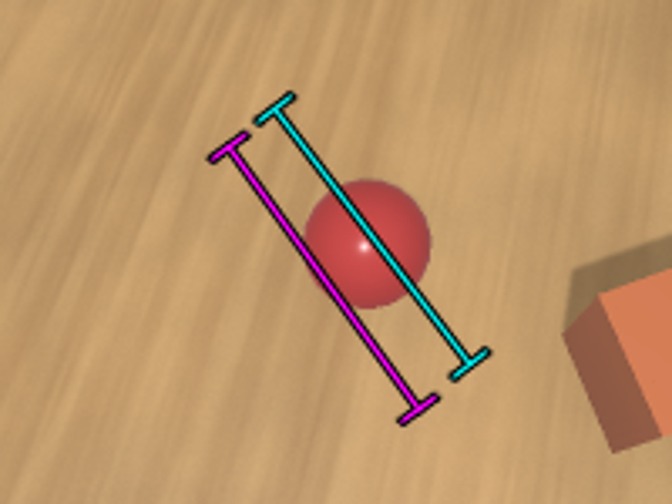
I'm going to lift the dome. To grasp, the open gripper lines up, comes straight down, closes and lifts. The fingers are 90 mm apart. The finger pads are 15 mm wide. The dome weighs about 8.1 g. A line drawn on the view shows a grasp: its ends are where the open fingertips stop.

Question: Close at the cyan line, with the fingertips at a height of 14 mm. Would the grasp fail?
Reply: Yes
